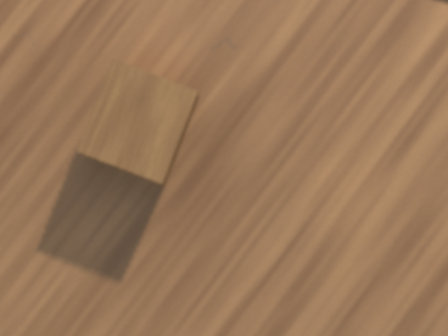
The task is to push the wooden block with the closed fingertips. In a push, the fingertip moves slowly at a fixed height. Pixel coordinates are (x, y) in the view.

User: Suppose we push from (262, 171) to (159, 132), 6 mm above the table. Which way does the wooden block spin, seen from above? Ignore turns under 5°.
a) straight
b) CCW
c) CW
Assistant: a
